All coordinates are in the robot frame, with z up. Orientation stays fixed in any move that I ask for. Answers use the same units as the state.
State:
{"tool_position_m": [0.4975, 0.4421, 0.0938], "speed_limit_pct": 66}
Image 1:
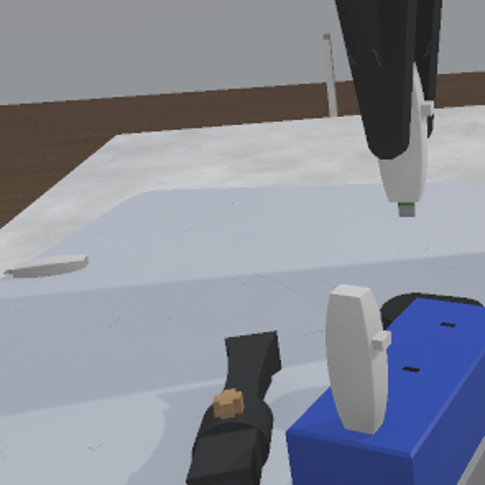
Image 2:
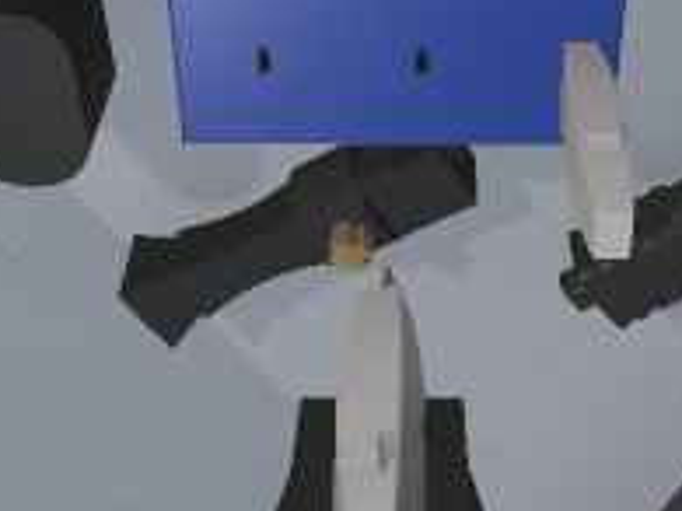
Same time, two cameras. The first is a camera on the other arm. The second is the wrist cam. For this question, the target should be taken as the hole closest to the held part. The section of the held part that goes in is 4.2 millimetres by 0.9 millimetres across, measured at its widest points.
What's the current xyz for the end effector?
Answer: [0.4975, 0.4421, 0.0938]
